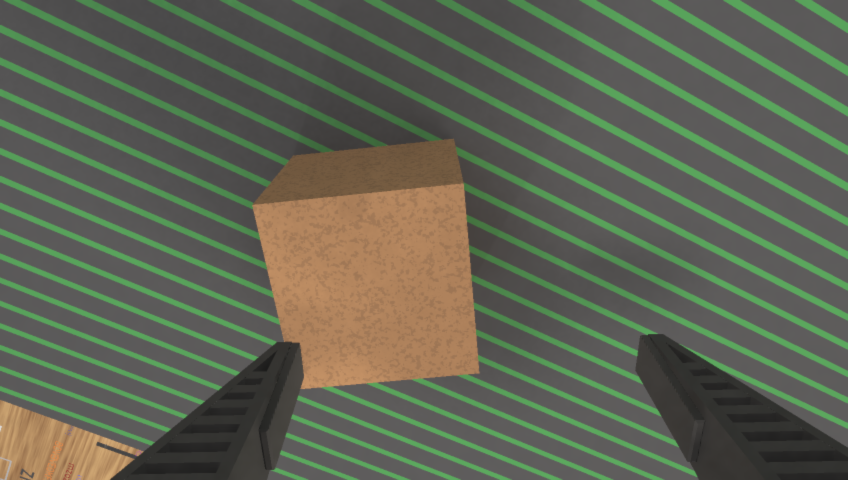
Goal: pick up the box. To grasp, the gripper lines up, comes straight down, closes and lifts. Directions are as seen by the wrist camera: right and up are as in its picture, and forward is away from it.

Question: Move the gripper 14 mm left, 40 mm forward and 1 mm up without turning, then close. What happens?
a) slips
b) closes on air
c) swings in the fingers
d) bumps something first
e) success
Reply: e

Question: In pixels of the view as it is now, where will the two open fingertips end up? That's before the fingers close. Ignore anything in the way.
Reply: [286, 332] and [550, 327]

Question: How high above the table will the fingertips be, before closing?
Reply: 40 mm
